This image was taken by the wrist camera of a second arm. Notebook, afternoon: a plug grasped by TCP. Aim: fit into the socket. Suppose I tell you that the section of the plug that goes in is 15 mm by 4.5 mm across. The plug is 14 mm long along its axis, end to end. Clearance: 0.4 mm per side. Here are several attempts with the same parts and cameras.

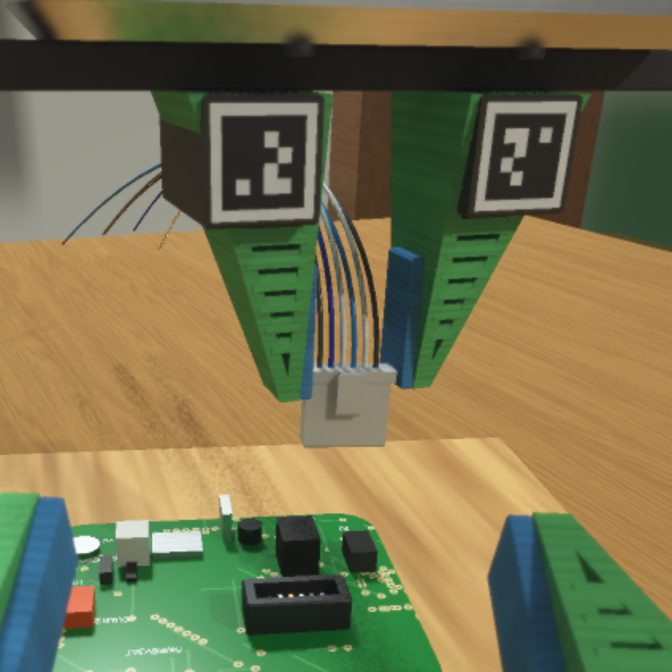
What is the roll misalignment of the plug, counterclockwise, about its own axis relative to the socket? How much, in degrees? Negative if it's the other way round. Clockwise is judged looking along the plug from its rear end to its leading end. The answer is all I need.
-1

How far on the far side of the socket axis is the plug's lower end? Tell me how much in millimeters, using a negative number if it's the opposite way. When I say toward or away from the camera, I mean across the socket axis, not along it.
9

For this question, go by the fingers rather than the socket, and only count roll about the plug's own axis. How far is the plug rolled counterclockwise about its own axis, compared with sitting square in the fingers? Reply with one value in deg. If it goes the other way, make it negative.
-12

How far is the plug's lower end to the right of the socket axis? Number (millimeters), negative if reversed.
7
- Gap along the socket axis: 26 mm

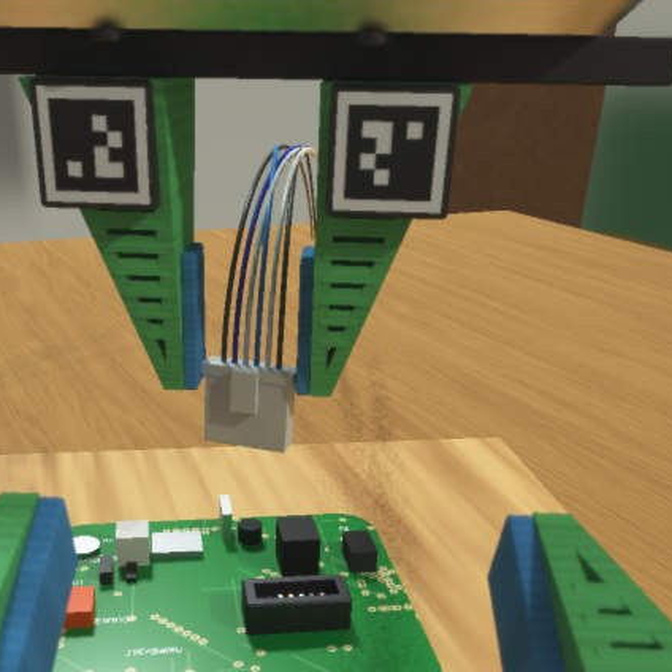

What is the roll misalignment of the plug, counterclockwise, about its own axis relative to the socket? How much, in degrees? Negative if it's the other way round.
-25

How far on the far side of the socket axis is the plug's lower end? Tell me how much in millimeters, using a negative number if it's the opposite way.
4

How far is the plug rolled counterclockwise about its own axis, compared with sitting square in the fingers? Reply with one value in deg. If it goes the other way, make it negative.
-13

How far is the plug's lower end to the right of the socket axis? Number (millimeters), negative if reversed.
-9
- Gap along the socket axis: 28 mm
